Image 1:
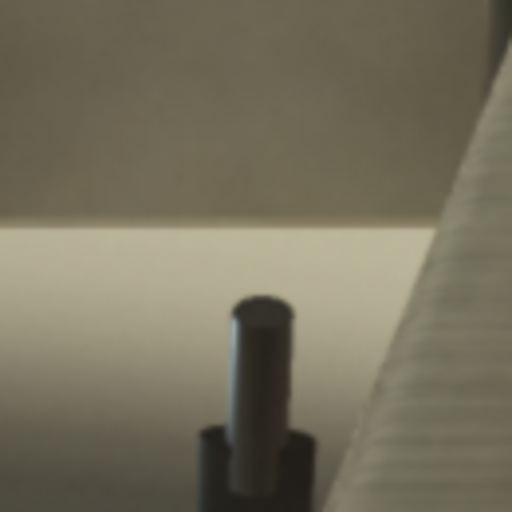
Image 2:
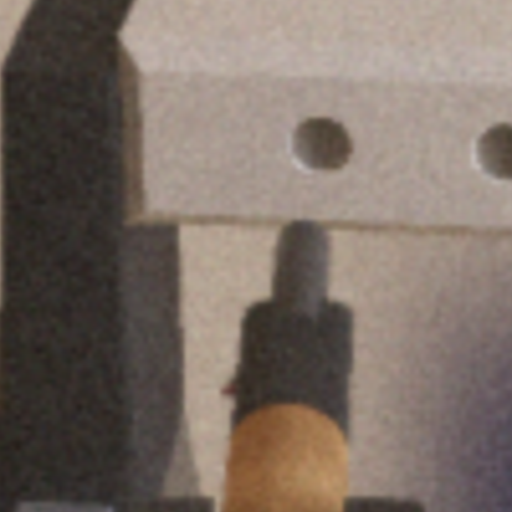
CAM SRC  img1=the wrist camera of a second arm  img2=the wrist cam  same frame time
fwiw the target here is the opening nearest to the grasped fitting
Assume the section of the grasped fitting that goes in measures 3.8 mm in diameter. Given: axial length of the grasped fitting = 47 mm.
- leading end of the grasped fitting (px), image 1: (262, 311)
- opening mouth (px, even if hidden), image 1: (258, 178)
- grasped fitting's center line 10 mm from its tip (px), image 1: (256, 450)
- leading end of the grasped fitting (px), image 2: (303, 241)
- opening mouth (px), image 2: (320, 145)
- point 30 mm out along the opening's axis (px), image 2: (259, 373)
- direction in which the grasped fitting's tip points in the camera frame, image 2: [0.00, -0.34, 0.94]
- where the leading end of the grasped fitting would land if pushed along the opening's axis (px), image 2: (315, 194)
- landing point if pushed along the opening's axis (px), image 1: (256, 210)
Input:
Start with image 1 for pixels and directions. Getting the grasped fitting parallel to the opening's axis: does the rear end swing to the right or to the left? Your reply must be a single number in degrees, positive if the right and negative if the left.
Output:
+5
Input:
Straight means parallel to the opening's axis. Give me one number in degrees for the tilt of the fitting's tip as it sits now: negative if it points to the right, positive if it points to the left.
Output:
-5°
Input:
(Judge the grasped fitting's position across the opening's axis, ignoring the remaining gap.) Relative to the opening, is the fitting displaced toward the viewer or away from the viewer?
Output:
Toward the viewer
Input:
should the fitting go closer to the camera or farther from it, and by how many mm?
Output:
farther from the camera, 4 mm
